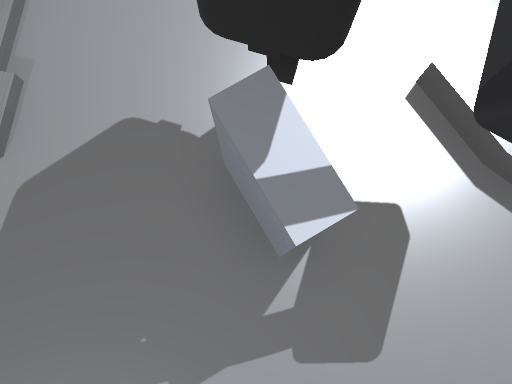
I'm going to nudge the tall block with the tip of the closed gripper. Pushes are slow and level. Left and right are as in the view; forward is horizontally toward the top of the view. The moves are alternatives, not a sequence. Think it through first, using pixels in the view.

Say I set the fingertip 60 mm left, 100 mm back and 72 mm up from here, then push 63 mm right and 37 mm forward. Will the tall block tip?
Center of mass: [275, 181]
Path: [145, 238] to [299, 150]
The push is 107 mm up, and the edge of the base is 14 mm past the center of mass.
Tipping takes table friction over about 0.1, and most tables have more.
Answer: Yes.

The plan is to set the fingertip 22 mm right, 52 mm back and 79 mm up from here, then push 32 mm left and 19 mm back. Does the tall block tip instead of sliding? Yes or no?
Center of mass: [275, 181]
Path: [348, 118] to [268, 164]
The push is 114 mm up, and the edge of the base is 14 mm past the center of mass.
Tipping takes table friction over about 0.1, and most tables have more.
Answer: Yes
